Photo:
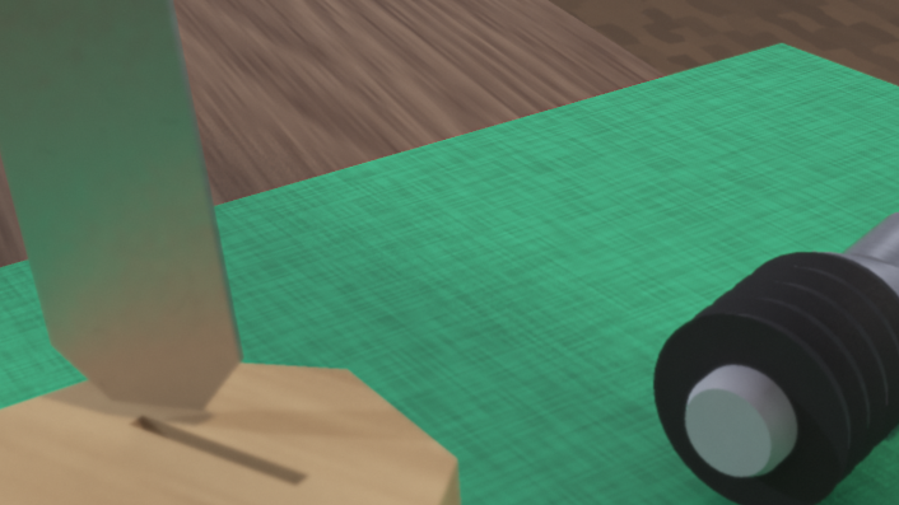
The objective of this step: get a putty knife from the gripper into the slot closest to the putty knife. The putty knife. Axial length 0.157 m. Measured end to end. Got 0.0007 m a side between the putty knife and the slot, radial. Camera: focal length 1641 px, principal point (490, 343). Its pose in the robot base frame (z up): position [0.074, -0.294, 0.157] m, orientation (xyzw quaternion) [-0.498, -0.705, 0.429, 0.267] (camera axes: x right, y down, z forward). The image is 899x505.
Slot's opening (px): (216, 449)
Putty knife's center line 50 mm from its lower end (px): (72, 34)
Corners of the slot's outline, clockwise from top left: (128, 424), (142, 415), (310, 475), (296, 486)
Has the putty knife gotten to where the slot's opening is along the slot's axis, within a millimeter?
No
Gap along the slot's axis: 3.3 mm
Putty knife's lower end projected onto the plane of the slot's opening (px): (161, 425)
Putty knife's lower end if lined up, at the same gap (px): (213, 427)
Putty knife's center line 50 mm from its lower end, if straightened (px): (92, 31)
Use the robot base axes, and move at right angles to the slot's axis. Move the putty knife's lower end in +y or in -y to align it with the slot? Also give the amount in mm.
+y, 9.8 mm
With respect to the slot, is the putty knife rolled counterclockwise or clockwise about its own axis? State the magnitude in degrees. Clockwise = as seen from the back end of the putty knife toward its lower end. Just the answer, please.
Counterclockwise, 16 degrees
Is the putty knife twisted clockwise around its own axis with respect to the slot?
No
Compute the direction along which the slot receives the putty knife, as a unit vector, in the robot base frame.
[0.00, 0.00, -1.00]
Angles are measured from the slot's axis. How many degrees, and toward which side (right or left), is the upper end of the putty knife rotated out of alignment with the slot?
3° to the left
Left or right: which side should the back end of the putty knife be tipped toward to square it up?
Right
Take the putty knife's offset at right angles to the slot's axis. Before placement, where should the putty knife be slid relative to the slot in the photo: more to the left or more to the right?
It should be slid more to the right.
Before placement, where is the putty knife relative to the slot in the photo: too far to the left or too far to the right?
It's too far to the left.
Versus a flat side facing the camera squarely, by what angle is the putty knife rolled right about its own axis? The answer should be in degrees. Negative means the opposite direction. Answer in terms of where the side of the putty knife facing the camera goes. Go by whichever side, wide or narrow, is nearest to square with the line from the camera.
-35
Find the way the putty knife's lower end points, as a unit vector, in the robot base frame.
[-0.03, 0.04, -1.00]
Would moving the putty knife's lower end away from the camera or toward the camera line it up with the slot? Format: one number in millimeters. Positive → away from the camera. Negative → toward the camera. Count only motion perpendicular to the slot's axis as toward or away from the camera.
-8.0
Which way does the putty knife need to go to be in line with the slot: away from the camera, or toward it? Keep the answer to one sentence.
It needs to go toward the camera.
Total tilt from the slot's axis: 3 degrees
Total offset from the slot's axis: 10.2 mm
